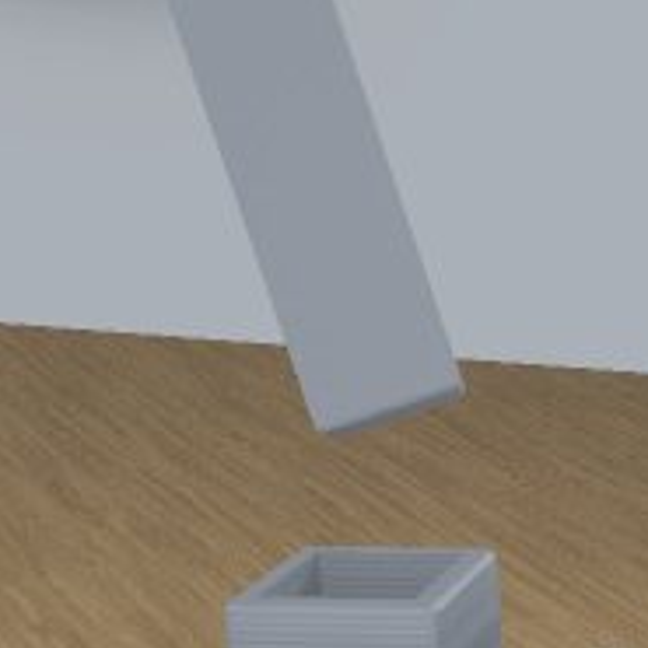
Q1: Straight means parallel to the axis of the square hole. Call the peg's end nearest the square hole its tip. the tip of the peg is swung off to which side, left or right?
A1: right
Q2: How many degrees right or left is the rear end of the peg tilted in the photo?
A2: 14° left.
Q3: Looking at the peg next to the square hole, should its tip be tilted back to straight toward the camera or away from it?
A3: Its tip should be tilted back away from the camera.
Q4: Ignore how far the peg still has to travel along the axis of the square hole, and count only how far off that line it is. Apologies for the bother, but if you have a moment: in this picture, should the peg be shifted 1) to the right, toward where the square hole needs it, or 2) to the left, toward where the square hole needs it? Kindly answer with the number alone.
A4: 2
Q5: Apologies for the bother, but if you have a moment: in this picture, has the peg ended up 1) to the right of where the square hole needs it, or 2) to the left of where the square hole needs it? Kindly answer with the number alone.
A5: 1
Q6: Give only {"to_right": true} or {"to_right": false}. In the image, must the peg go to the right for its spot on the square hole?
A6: {"to_right": false}
